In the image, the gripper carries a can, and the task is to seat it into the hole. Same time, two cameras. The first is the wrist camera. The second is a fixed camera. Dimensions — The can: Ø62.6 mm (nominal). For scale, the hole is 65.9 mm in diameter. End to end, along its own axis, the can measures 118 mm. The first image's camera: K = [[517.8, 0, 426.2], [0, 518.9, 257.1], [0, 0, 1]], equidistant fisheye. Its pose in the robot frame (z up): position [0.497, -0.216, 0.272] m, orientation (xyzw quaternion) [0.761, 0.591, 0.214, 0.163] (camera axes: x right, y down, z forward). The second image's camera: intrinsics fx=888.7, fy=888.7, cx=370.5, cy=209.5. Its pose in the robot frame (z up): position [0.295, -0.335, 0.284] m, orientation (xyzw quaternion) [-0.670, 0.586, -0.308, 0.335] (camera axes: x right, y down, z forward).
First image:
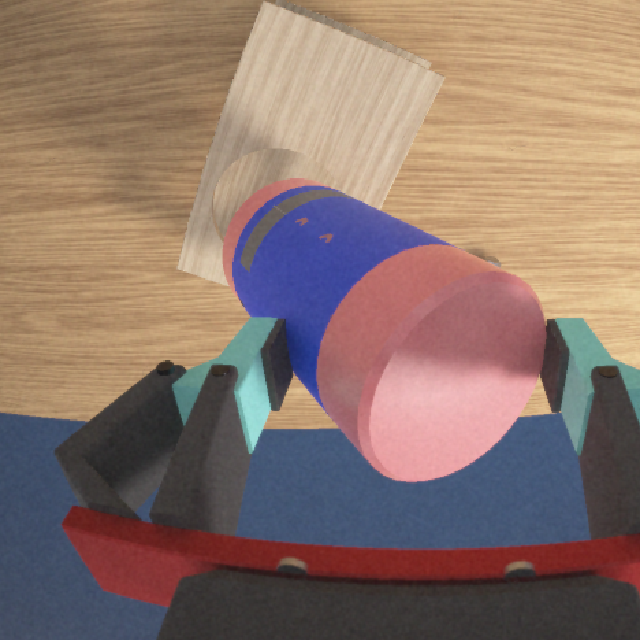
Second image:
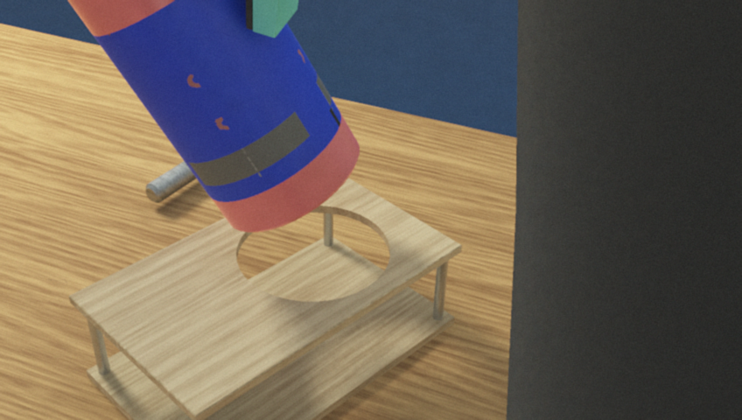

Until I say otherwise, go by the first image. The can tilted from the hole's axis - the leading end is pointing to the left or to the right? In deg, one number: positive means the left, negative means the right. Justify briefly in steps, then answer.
Leading end at [290, 248]
50 mm back along its center line: [343, 292]
If it were straight, that would be at [278, 318]
The difference has a component of 58.4 px to the right
At about 2.83 px/mm, that's 58.4 / 2.83 = 20.6 mm
Its tail end leans asin(20.6 / 50) = 24° that way, so its leading end points to the left
So: 24

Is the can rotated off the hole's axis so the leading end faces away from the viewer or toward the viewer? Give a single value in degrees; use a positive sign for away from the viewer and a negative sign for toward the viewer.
16

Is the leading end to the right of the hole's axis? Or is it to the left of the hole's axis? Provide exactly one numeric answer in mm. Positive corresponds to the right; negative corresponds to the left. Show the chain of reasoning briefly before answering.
Leading end at [290, 248], hole at [277, 214]
Gap along the axis ≈ 29.6 mm
Pushed straight in, it lands at [296, 218]
Its miss has a component of 19.6 px to the right
Scale that way ≈ 2.06 px/mm
Offset = 19.6 / 2.06 = 9.5 mm
So: 9.5

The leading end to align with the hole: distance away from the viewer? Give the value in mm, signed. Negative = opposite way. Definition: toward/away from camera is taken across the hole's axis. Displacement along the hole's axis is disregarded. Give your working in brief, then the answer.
The first image: leading end at [290, 248], hole at [277, 214]
The second image: leading end at [295, 184], hole at [313, 250]
Let g be the gap along the axis, d the offset away from the first image's camera, and s the offset to the right in the first image
s ≈ 9.5 mm
In the first image it looks 12.9 mm out along the axis: 0.44 g + 0.9 d - 0.04 s = 12.9
In the second image it looks 27.2 mm out along the axis: 0.78 g + 0.46 d + 0.42 s = 27.2
Solving: g = 29.6 mm, d = 0.3 mm
So: -0.3
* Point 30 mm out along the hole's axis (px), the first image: [269, 244]
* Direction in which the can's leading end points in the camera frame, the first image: [-0.59, -0.32, 0.75]
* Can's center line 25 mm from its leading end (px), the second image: [264, 137]
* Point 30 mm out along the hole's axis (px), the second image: [312, 192]
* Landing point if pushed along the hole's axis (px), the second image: [297, 241]

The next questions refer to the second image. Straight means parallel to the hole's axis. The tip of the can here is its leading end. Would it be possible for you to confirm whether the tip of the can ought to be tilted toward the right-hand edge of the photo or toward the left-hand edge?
It ought to be tilted toward the left-hand edge.

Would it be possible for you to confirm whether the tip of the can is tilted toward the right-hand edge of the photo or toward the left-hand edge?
It is tilted toward the right-hand edge.
